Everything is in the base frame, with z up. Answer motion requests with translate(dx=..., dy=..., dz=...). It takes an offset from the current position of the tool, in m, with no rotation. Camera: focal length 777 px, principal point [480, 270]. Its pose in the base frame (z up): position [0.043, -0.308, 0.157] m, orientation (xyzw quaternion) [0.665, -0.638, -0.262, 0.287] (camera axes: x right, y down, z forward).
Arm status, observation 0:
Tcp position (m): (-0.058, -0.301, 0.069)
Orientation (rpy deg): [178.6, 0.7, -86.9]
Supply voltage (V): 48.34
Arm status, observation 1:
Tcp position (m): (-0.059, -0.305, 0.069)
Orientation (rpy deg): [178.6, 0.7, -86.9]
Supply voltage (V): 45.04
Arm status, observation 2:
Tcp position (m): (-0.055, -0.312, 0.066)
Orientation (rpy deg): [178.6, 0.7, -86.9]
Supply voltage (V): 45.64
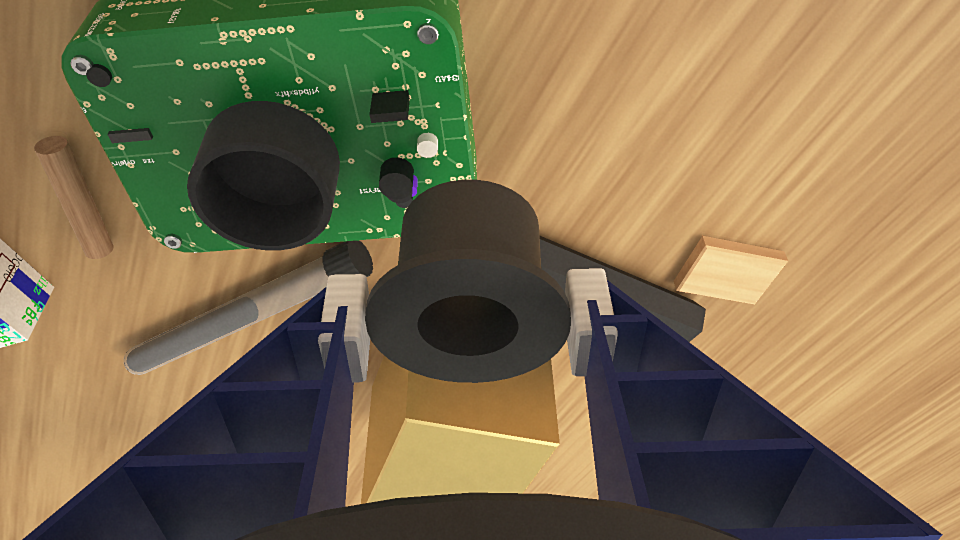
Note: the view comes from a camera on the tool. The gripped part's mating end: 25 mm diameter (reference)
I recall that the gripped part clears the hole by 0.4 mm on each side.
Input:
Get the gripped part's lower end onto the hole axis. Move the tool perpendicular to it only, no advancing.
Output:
translate(dx=-0.011, dy=0.043, dz=0.000)
